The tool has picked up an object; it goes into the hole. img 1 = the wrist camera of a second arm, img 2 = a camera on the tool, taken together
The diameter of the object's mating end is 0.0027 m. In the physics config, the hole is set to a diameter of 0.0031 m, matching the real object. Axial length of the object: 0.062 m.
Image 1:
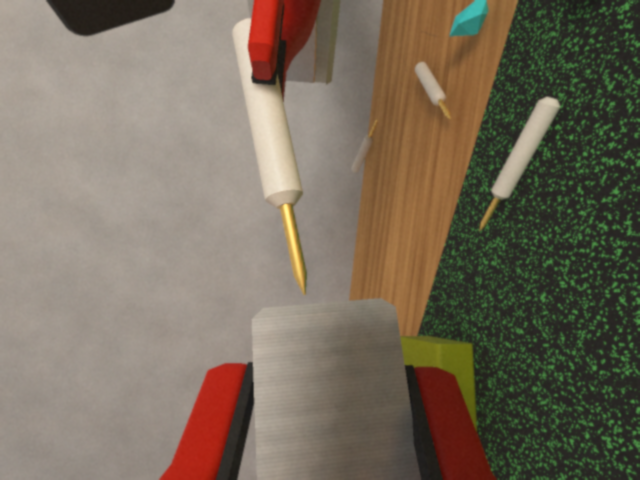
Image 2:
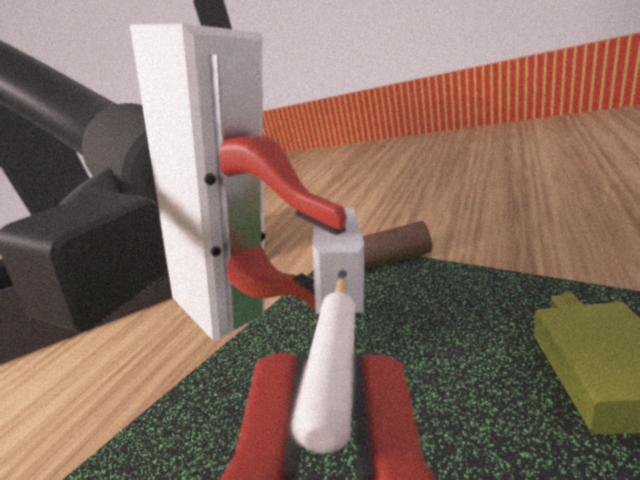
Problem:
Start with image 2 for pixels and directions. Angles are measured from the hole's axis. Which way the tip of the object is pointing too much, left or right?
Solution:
It points too much to the right.
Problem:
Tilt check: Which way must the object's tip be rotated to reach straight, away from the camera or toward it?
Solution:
The tip must be rotated 8° toward the camera.
